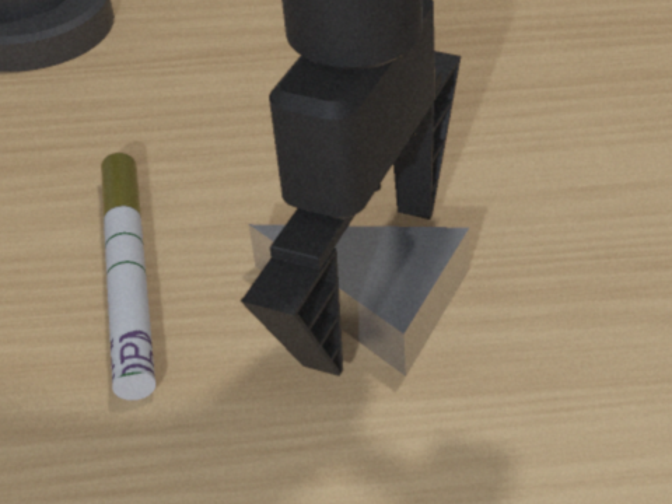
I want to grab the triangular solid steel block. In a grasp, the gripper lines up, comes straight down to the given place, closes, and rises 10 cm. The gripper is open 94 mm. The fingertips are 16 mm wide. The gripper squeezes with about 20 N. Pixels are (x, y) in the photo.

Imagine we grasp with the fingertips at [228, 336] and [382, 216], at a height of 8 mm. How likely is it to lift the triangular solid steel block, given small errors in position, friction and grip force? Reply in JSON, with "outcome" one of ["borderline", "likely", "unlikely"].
{"outcome": "borderline"}
